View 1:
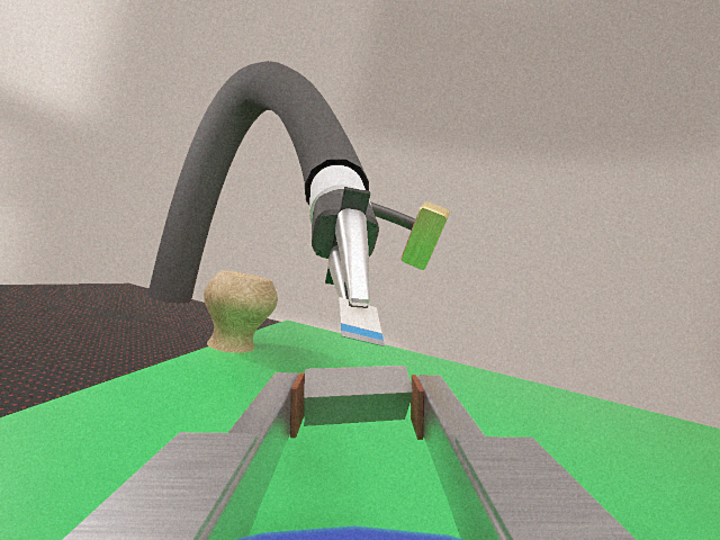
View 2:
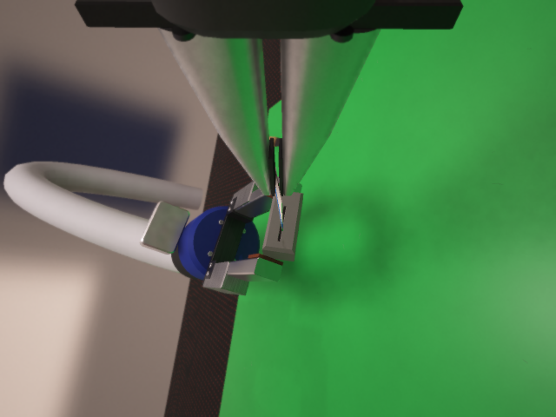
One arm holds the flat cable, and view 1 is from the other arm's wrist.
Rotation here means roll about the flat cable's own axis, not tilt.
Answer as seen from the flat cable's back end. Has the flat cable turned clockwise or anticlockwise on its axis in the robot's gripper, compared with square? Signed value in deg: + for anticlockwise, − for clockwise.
11
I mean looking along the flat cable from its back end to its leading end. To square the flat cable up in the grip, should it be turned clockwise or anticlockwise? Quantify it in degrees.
11° clockwise
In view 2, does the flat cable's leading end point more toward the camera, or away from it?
Away
